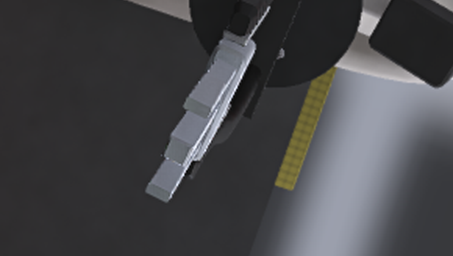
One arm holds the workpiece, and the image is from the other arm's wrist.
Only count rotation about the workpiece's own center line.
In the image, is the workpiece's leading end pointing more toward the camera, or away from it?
Toward
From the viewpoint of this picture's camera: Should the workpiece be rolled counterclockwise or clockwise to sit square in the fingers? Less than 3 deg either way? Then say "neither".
Counterclockwise
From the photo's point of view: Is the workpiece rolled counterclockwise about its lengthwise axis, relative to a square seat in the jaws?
No
